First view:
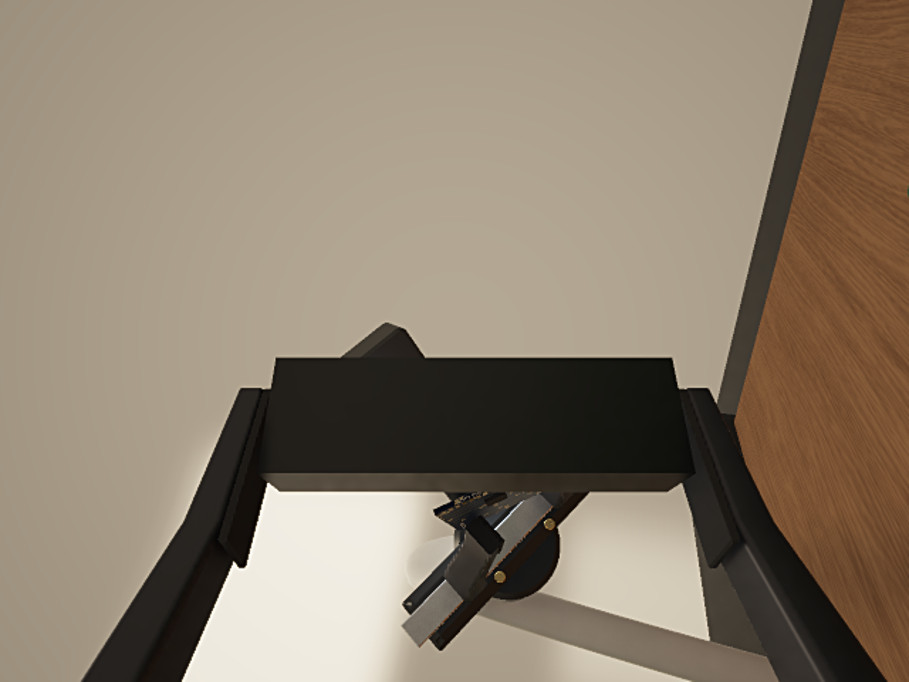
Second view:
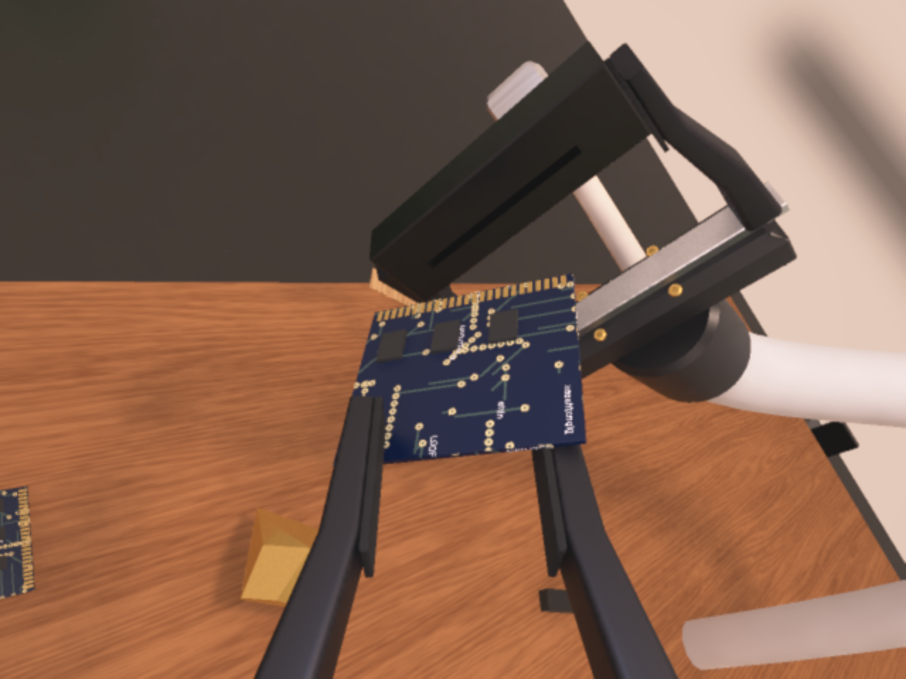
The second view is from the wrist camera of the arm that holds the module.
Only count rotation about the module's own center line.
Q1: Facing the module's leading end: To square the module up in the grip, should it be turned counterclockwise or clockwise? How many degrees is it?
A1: counterclockwise, 21°
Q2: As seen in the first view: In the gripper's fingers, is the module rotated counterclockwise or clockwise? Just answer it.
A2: clockwise
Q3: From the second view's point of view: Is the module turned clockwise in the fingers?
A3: no
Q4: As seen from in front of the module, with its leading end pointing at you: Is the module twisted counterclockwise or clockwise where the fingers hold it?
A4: clockwise
